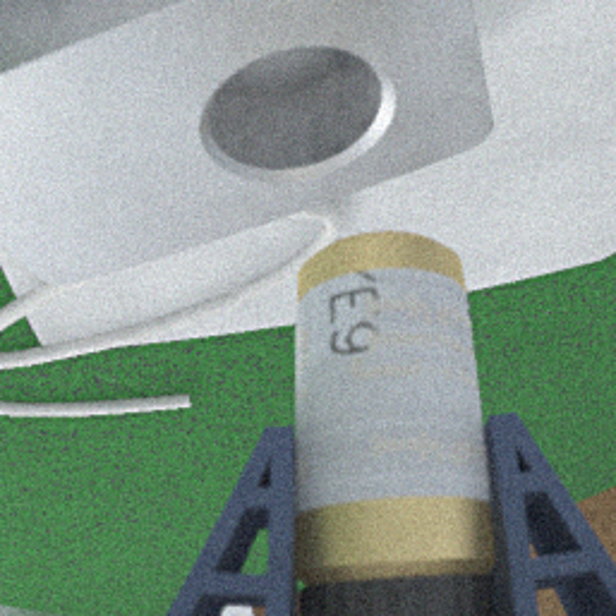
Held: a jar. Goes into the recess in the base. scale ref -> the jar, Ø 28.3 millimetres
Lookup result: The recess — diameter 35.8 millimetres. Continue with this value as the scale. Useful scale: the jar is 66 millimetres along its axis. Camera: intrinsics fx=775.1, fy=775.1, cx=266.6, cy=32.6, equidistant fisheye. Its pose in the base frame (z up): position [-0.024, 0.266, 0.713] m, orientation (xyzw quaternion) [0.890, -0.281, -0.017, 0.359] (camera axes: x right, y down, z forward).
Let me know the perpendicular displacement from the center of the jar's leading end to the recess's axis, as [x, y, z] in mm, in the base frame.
[-5.8, 3.5, 0.0]
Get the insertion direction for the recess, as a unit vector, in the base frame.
[0.00, 0.00, -1.00]
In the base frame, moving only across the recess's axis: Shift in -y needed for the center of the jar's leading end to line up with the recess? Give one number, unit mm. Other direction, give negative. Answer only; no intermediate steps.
-3
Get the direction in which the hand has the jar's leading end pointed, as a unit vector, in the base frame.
[0.18, -0.07, -0.98]
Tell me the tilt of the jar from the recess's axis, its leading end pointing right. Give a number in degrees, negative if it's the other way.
11
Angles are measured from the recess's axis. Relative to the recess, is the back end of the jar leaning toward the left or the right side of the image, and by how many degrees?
Toward the left side, 11 degrees
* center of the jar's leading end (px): [379, 267]
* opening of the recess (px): [298, 120]
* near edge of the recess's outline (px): [279, 59]
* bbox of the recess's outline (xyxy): [209, 53, 384, 176]
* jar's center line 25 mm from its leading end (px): [387, 404]
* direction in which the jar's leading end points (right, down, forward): [0.02, -0.69, 0.73]
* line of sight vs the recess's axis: 49°
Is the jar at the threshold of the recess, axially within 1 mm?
no
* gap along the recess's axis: 36 mm
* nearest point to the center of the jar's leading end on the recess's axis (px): [341, 274]
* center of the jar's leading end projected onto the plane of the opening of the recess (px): [331, 115]
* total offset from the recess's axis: 7 mm
